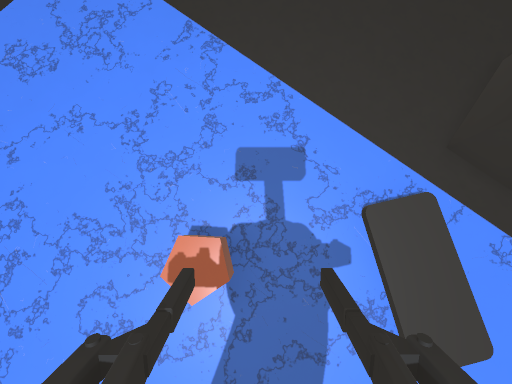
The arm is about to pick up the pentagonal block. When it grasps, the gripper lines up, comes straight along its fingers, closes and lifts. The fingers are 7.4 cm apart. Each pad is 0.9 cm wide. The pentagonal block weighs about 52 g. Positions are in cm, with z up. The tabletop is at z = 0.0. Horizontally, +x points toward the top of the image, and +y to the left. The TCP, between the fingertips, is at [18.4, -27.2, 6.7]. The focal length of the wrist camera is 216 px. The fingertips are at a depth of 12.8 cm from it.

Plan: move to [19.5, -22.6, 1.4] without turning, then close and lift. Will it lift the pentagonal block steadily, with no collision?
Yes.

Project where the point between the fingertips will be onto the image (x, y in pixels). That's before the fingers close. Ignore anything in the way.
[202, 250]

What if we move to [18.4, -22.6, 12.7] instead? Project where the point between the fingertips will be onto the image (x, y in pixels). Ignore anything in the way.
[115, 316]

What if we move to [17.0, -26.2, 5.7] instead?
[242, 296]

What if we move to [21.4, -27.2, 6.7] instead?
[257, 225]

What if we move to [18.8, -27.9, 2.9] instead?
[266, 261]

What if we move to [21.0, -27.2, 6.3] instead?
[257, 231]

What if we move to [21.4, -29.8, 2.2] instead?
[289, 227]

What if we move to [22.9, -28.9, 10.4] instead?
[296, 189]

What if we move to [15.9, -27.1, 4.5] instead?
[257, 309]
